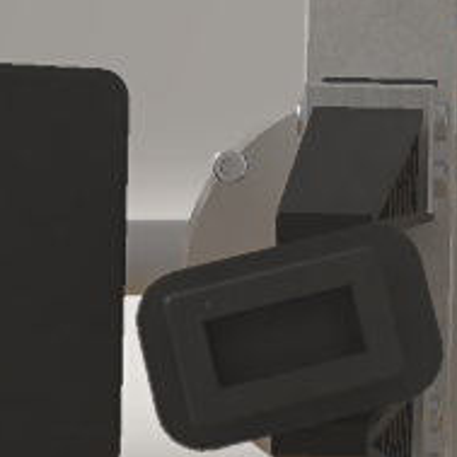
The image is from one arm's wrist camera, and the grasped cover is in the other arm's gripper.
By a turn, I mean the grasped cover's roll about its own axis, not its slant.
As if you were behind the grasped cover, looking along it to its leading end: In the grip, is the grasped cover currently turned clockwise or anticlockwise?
Clockwise
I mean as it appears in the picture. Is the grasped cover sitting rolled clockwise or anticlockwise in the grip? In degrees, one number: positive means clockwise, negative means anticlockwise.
-15
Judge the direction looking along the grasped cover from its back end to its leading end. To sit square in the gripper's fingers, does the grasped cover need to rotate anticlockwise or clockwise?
Anticlockwise
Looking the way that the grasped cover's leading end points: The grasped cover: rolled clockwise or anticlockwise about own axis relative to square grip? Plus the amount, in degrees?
Clockwise, 15°
